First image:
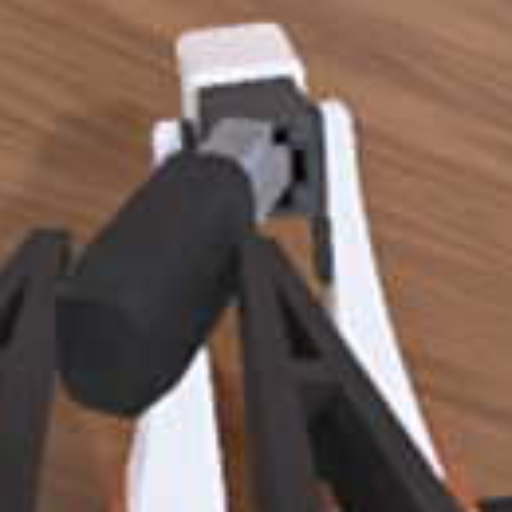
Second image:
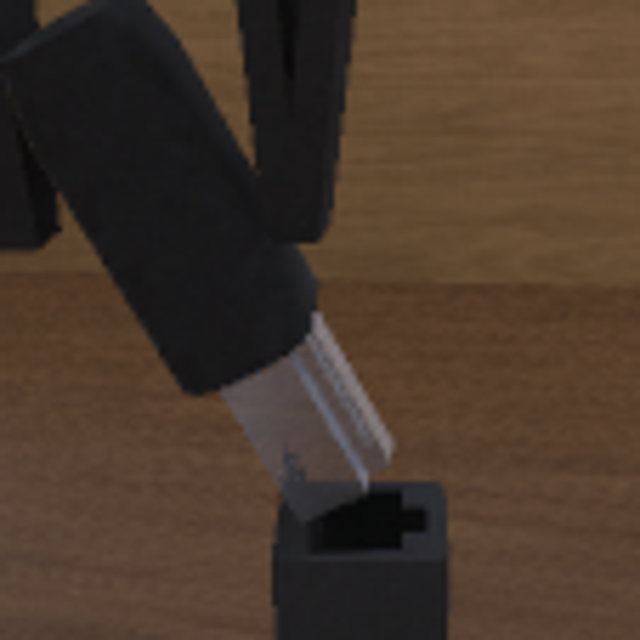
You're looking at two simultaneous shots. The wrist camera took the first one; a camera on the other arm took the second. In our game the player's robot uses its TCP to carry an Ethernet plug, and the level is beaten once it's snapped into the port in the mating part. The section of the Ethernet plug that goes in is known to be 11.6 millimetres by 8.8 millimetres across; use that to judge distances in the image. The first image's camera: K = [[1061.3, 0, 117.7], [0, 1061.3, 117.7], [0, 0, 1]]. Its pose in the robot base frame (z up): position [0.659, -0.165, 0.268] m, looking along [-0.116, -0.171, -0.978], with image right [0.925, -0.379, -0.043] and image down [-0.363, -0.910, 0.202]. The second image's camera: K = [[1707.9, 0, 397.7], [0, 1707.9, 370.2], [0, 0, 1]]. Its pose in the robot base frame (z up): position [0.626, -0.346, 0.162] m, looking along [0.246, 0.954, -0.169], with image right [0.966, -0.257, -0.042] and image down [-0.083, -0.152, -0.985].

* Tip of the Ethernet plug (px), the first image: (250, 158)
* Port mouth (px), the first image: (265, 170)
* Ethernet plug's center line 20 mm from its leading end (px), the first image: (195, 231)
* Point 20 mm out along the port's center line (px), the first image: (290, 241)
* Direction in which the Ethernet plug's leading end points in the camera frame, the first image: [0.44, -0.42, 0.80]
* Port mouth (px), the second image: (362, 519)
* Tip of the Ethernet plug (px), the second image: (338, 480)
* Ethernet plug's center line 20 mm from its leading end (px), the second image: (226, 292)
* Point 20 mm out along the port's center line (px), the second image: (360, 301)
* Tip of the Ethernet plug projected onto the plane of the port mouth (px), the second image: (338, 503)
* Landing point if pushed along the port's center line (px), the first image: (248, 151)
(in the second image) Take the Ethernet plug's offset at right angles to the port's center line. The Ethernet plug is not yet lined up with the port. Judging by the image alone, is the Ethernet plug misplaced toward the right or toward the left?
Toward the left
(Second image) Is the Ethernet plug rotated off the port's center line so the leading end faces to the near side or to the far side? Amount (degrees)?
0 degrees
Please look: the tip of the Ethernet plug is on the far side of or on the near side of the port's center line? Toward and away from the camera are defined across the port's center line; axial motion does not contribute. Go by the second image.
Far side
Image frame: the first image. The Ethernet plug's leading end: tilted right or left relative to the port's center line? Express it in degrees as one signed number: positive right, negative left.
+27
